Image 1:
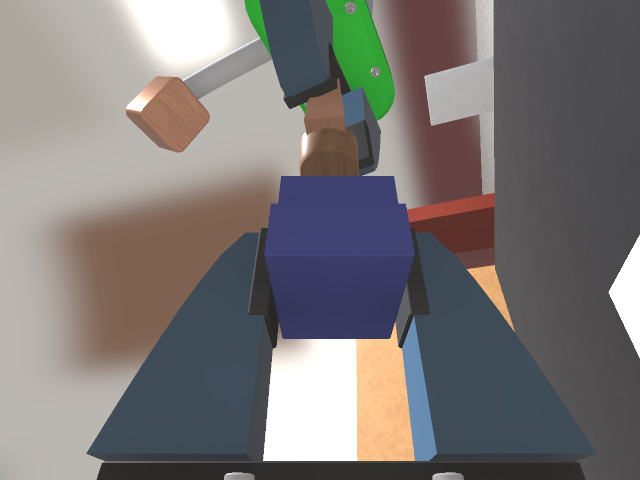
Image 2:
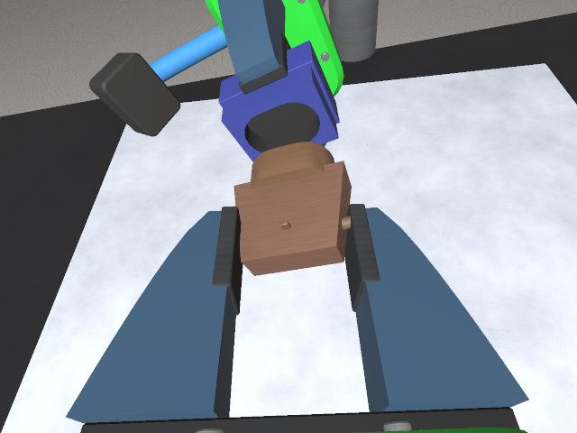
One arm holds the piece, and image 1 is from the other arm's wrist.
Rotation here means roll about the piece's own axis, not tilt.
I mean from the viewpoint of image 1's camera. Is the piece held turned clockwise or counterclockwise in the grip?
clockwise
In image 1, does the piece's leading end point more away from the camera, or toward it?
toward
